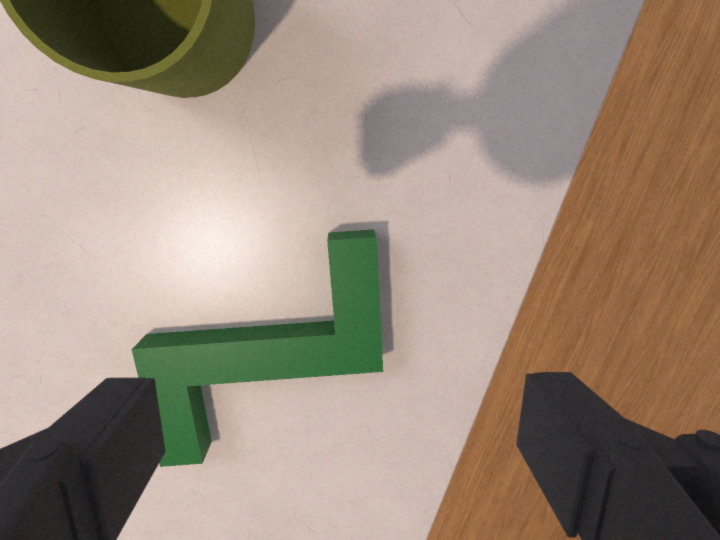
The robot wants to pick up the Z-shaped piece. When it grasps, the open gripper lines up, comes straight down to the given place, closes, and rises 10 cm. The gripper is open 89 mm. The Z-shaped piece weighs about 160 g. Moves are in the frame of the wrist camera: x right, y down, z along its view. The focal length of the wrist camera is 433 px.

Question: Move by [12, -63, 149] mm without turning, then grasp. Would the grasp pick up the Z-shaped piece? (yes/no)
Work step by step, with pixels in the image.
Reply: Open fingertips: [297, 224] and [447, 224]
Their height above the table: 19 mm
Way in: clear.
The fingers overlap it by 3 mm from their tips.
They only catch its edge, so the first finger pushes it aside.
Answer: no

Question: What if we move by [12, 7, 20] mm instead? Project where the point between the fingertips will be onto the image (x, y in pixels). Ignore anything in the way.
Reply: [385, 415]

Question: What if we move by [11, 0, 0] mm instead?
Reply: [386, 412]

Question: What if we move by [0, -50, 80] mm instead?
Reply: [349, 236]

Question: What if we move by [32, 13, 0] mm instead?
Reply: [472, 464]
